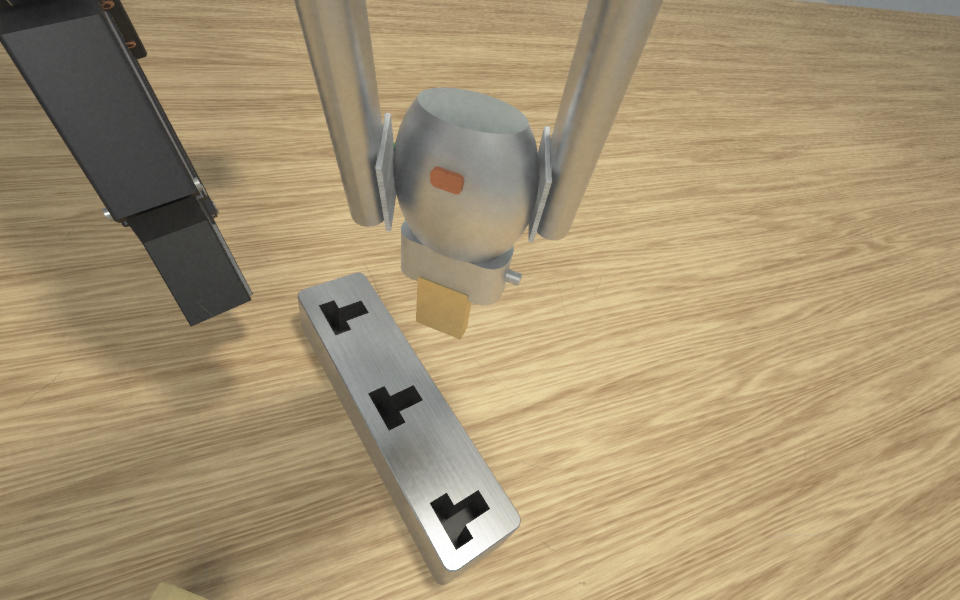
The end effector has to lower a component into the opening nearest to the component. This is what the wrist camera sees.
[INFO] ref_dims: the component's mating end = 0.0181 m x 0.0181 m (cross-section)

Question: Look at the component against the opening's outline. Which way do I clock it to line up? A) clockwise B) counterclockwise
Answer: A
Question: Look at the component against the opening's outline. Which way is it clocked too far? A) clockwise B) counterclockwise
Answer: B
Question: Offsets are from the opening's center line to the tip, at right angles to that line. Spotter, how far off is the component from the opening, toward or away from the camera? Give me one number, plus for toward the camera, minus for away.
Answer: -8 mm
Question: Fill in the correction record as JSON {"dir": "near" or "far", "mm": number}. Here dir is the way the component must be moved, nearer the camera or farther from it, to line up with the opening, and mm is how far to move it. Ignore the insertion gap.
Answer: {"dir": "near", "mm": 8}
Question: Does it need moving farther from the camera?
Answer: No.
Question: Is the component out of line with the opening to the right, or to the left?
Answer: right
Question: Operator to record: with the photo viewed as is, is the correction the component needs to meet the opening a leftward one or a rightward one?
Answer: Leftward
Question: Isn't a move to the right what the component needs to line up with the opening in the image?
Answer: No
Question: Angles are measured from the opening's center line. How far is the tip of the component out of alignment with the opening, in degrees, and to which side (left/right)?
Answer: 5 degrees, right
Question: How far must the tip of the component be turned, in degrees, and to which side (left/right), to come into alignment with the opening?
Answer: 5 degrees, left
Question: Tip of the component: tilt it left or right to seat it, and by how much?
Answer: Left by 5°
